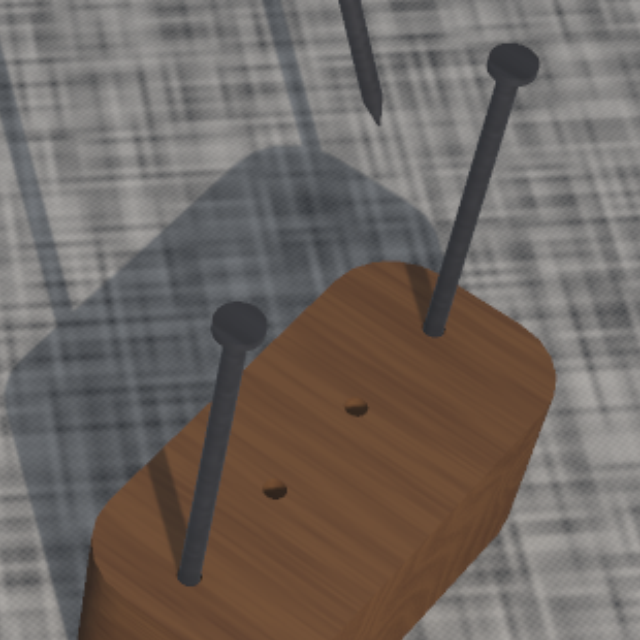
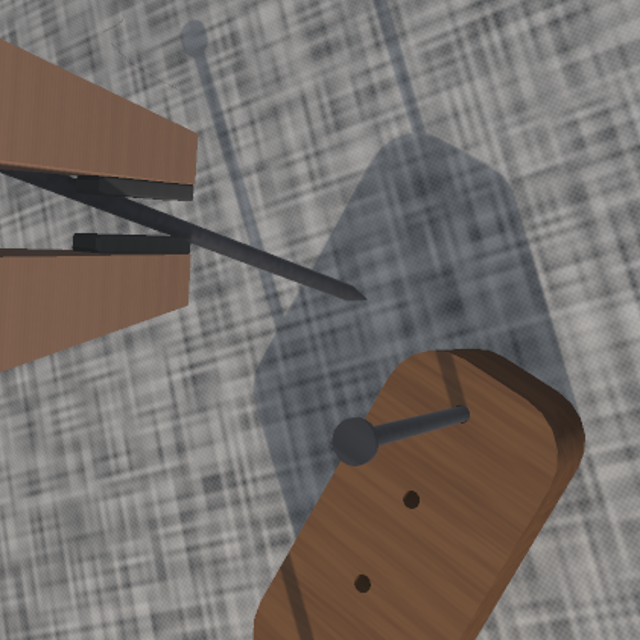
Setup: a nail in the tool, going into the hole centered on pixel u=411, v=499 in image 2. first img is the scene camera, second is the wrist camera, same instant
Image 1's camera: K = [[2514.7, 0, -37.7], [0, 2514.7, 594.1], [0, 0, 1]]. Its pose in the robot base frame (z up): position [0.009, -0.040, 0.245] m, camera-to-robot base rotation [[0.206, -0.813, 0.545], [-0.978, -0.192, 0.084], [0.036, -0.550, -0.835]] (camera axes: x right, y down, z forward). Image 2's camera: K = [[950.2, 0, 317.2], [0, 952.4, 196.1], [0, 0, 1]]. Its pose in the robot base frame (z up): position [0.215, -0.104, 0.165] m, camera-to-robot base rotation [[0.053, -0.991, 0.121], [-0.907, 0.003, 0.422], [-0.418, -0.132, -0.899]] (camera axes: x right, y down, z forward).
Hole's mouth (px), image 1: (356, 406)
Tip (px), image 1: (379, 125)
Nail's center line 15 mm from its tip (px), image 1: (351, 9)
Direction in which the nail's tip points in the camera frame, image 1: [0.30, 0.74, 0.60]
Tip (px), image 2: (365, 299)
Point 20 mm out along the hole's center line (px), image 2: (361, 522)
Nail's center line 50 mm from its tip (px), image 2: (58, 183)
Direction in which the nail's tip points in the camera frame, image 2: [0.71, 0.32, 0.62]
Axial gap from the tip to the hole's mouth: 13.9 mm
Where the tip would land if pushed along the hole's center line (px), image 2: (399, 302)
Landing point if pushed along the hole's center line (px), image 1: (358, 208)

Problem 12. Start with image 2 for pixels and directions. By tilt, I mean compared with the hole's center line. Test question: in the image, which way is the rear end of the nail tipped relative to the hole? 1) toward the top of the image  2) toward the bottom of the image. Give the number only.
1

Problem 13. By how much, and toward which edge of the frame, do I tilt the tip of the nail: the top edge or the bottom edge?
17° toward the top edge

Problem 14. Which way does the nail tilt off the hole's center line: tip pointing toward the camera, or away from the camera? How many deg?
Toward, 20 degrees

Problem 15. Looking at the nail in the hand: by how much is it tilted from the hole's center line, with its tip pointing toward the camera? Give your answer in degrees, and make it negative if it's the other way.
20

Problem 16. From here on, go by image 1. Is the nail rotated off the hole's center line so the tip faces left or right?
Right

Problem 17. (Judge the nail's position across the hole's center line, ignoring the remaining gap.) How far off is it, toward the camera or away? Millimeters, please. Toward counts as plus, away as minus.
-29.3 mm

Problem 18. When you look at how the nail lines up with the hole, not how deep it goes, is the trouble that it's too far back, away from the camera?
Yes
